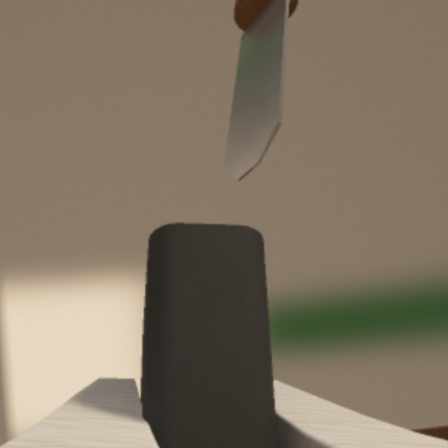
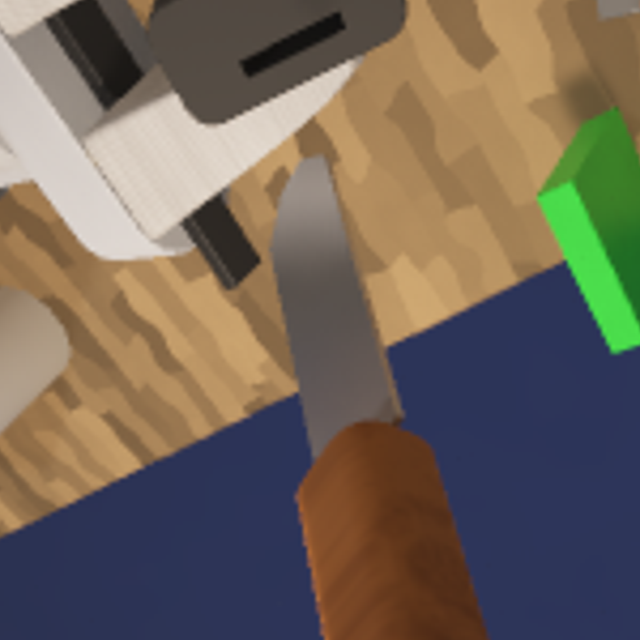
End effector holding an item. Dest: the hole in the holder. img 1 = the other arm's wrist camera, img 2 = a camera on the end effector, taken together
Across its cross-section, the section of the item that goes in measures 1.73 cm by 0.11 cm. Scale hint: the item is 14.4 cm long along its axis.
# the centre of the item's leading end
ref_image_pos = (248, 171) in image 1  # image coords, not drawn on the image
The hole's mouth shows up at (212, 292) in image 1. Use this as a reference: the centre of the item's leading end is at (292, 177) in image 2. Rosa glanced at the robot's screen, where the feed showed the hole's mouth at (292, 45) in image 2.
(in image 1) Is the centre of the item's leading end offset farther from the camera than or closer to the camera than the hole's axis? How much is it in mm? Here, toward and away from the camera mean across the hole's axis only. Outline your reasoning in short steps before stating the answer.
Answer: Image 1: tip at (248, 171), hole at (212, 292)
Image 2: tip at (292, 177), hole at (292, 45)
Let g be the gap along the axis, d the offset away from image 1's camera, and s the offset to the right in image 1
s ≈ 8.5 mm
In image 1 it looks 26.1 mm out along the axis: 0.85 g - 0.52 d + 0.02 s = 26.1
In image 2 it looks 1.8 mm across the axis (right is positive): 0.92 d + 0.38 s = 1.8
Solving: g = 29.6 mm, d = -1.6 mm
Answer: 1.6 mm closer

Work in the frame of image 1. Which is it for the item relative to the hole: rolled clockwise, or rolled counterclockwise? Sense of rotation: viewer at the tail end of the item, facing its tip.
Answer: counterclockwise

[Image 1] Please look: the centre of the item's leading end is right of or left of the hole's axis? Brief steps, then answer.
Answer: Tip at (248, 171), hole at (212, 292)
Gap along the axis ≈ 29.4 mm
Pushed straight in, it lands at (255, 285)
Its miss has a component of 42.8 px right
Scale that way ≈ 5.04 px/mm
Offset = 42.8 / 5.04 = 8.5 mm
Answer: right

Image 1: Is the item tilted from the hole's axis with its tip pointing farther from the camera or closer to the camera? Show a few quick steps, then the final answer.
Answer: Tip at (248, 171)
50 mm back along its center line: (261, 45)
If it were straight, that would be at (239, 22)
The difference has a component of 25.1 px farther from the camera
At about 3.63 px/mm, that's 25.1 / 3.63 = 6.9 mm
Its tail end leans asin(6.9 / 50) = 8° that way, so its tip points closer to the camera
Answer: closer

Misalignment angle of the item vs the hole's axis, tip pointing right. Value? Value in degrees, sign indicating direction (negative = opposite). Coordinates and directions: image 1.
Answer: -6

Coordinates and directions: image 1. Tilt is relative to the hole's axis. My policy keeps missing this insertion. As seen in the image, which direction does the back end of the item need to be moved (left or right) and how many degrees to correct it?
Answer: Left, 6 degrees

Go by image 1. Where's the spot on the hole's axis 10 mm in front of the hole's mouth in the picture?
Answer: (211, 252)

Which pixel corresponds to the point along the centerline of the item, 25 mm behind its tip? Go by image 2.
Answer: (314, 269)

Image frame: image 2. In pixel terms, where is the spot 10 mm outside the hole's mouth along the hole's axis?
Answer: (290, 69)

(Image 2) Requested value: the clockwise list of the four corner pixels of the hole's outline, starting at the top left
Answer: (238, 61), (338, 10), (346, 28), (247, 79)

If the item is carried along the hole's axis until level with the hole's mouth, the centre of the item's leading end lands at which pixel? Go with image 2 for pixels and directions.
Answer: (297, 100)

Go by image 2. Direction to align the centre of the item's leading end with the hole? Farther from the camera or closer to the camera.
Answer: closer

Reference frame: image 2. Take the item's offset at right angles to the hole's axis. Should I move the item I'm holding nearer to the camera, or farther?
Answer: I should move it nearer.
